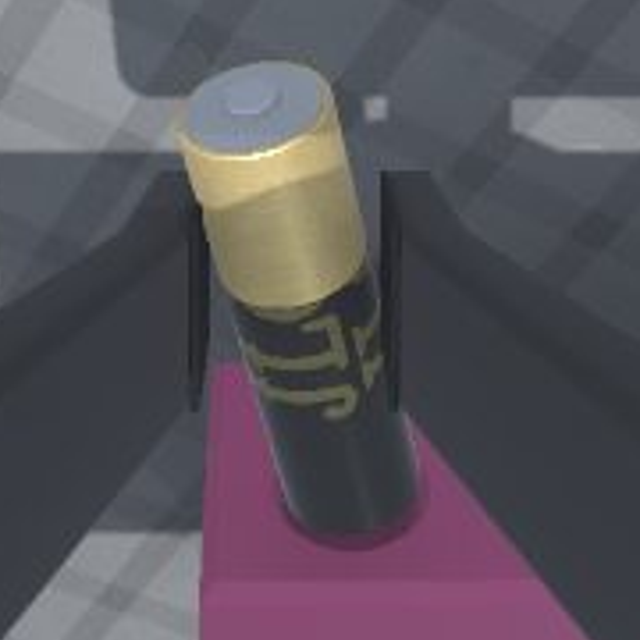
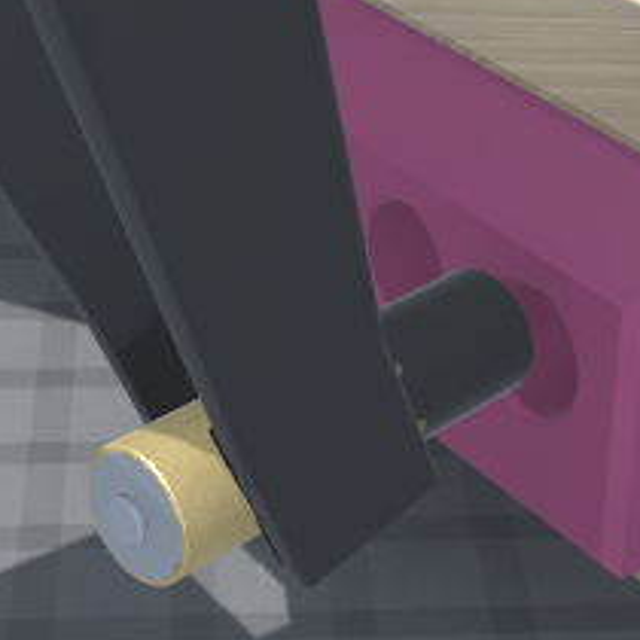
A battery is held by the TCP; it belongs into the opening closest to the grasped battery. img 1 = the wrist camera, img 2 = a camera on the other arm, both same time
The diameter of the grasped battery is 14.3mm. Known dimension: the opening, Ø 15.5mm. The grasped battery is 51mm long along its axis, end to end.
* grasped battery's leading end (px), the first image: [352, 484]
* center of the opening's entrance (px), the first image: [351, 489]
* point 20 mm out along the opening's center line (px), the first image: [354, 356]
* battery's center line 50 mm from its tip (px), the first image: [252, 106]
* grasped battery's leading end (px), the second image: [484, 329]
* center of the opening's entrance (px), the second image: [527, 352]
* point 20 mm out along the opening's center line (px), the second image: [380, 404]
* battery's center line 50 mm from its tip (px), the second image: [133, 517]
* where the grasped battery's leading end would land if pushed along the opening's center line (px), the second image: [530, 313]
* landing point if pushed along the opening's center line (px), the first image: [351, 524]
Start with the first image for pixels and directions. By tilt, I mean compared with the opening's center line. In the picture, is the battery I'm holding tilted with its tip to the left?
No
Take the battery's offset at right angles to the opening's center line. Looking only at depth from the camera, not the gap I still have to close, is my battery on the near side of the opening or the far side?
It's on the near side.
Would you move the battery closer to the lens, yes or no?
No
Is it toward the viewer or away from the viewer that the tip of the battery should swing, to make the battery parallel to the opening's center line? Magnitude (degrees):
0°
